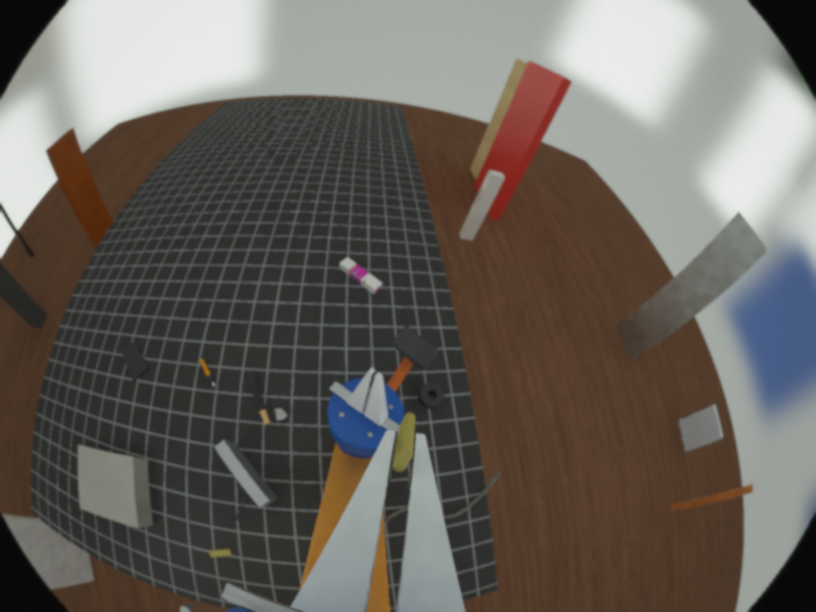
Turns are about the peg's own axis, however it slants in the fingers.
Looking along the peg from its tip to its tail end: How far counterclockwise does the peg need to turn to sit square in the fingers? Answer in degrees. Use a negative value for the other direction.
-18
